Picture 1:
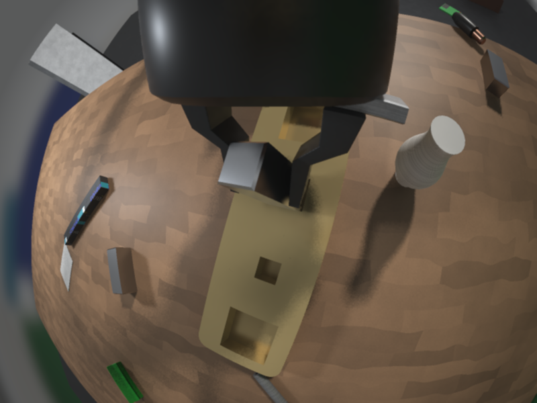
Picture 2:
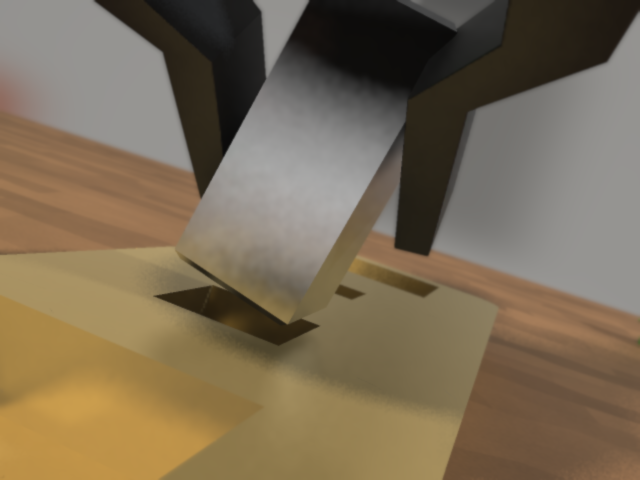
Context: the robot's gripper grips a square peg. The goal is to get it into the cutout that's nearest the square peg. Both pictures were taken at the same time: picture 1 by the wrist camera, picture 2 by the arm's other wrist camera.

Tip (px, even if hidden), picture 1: (288, 191)
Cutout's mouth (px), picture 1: (290, 191)
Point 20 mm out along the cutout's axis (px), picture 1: (281, 182)
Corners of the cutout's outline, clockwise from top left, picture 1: (279, 172), (310, 179), (301, 211), (270, 203)
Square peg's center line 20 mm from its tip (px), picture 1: (269, 180)
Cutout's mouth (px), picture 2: (242, 311)
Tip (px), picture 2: (252, 286)
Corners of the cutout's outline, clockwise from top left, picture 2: (152, 295), (213, 284), (320, 325), (278, 345)
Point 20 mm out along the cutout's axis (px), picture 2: (285, 170)
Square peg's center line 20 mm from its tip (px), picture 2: (324, 158)
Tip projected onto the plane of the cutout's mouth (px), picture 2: (244, 311)
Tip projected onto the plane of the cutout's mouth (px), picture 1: (289, 193)
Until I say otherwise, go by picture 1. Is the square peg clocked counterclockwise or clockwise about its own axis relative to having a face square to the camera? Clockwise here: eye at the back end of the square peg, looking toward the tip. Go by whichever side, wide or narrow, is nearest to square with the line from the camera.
Counterclockwise
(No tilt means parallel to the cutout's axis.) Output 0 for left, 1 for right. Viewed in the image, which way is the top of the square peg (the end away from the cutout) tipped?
0
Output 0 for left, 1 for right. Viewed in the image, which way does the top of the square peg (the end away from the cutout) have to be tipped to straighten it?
1
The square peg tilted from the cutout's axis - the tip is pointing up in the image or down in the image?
Down
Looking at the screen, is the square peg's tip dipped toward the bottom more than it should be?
Yes
